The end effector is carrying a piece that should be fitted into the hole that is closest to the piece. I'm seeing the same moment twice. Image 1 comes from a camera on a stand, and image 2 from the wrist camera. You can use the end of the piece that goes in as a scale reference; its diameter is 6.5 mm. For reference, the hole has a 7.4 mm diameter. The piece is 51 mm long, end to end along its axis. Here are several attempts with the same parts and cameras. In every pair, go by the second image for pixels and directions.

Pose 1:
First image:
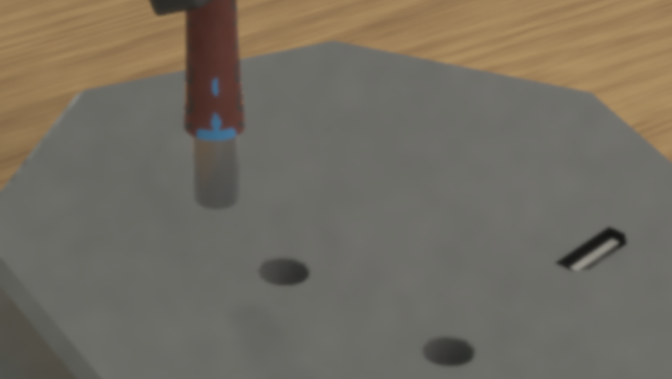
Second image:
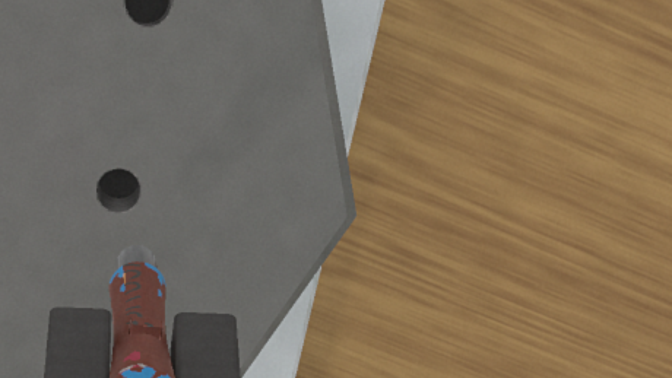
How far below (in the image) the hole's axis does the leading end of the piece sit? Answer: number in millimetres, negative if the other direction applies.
9.7
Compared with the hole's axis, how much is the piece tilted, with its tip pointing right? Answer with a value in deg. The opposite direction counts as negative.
0
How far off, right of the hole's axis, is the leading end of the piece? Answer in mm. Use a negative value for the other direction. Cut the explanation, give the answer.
3.0

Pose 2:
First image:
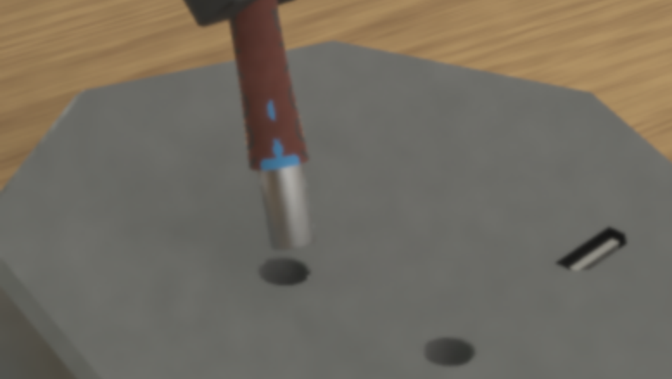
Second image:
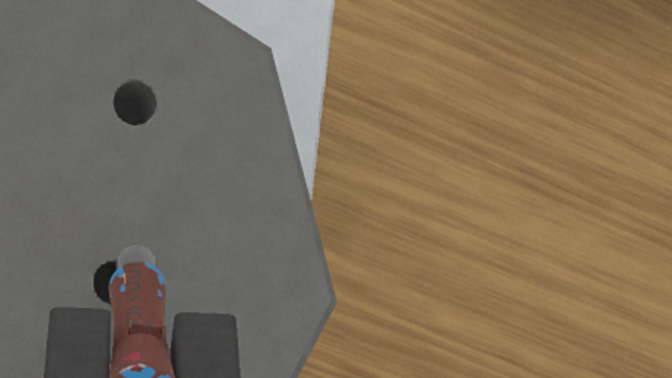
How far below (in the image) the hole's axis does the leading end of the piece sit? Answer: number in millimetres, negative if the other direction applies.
-2.7
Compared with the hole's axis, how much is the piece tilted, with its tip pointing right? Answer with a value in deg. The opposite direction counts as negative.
12
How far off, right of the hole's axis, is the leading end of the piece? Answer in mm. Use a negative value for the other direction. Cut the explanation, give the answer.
2.0

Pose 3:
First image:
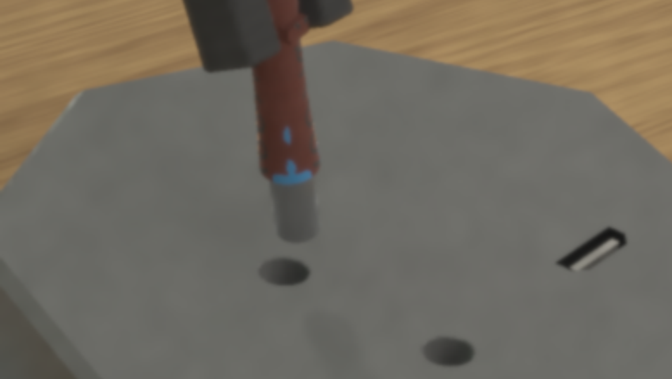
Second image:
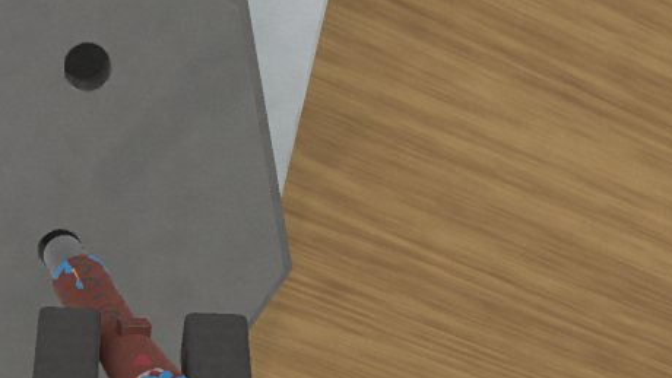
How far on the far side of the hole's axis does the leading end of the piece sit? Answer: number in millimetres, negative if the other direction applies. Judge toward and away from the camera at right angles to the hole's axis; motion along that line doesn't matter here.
-2.1
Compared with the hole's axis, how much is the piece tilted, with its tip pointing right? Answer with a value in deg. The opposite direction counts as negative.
-10
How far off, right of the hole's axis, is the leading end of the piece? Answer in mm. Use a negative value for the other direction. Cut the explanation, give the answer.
0.4

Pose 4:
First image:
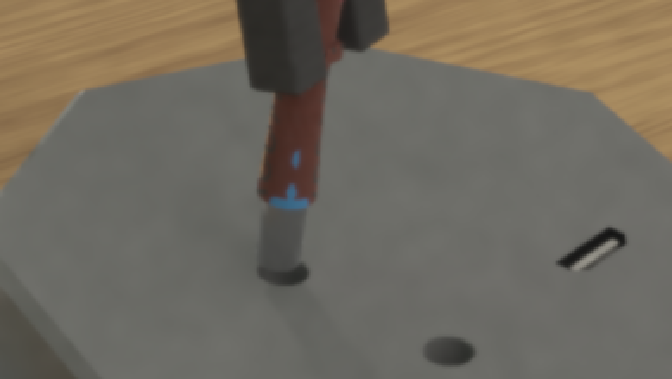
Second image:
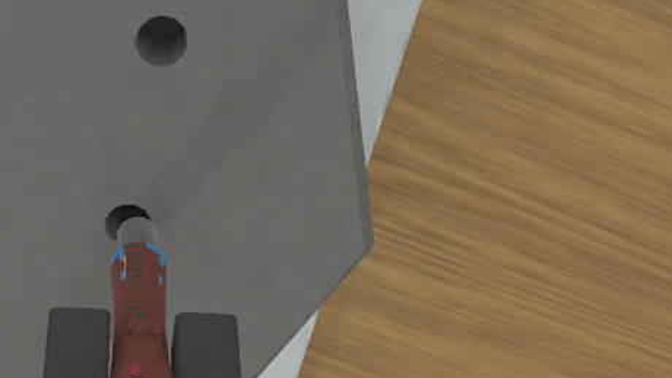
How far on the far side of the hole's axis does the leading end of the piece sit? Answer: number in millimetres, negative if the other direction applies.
0.2
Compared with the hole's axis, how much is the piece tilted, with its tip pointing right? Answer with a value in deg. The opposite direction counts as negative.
0
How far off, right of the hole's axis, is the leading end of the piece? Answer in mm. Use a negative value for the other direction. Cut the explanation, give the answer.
1.5

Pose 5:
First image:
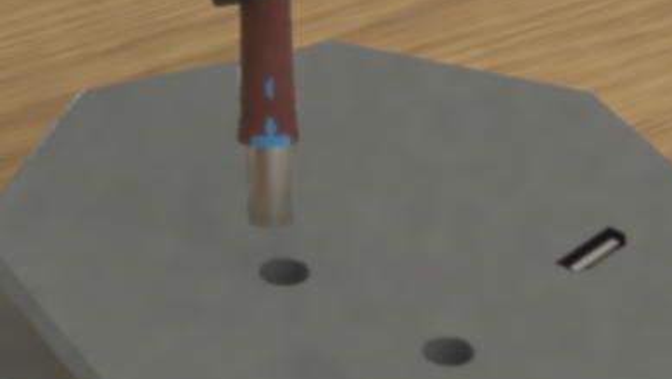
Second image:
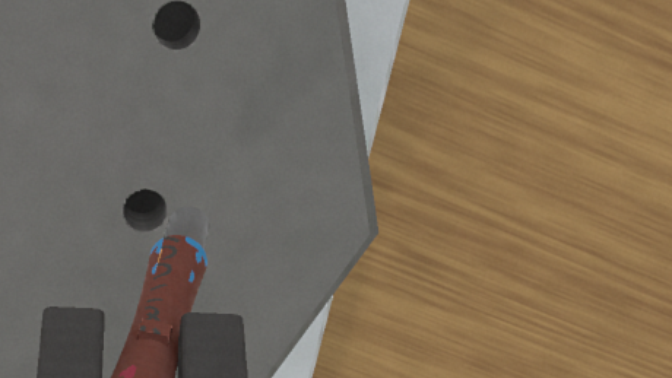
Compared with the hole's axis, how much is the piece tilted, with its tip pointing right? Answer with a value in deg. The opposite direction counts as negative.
14
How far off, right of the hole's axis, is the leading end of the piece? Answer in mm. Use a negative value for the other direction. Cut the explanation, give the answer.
6.4

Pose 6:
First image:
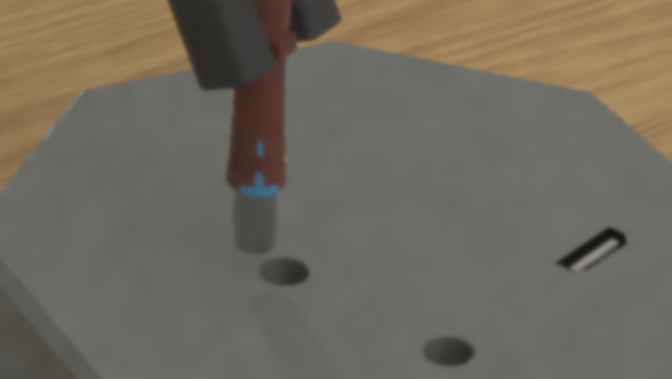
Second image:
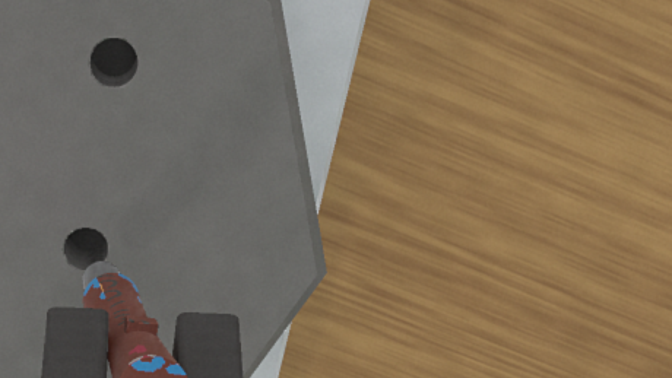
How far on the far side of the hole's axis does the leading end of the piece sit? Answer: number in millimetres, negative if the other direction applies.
3.3
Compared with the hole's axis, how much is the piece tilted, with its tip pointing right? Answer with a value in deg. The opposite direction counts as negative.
-7
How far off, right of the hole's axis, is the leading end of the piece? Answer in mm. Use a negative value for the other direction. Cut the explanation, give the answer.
3.0
